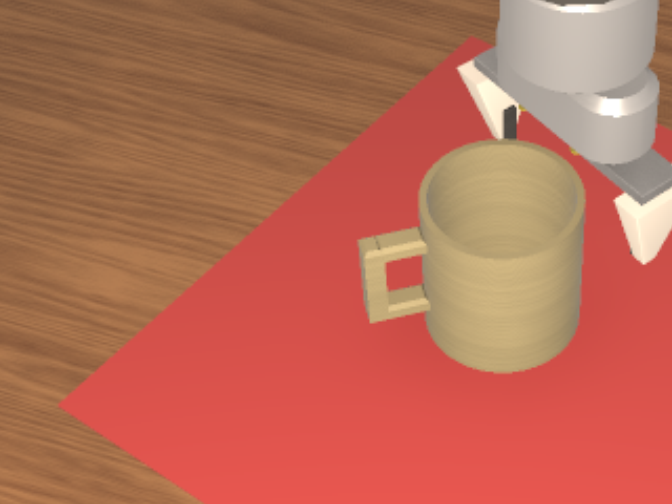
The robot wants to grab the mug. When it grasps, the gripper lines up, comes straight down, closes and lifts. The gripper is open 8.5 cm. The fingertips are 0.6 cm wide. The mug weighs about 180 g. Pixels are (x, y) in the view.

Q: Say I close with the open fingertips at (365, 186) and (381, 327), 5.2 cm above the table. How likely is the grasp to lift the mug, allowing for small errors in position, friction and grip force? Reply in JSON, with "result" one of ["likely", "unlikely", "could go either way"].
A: {"result": "likely"}
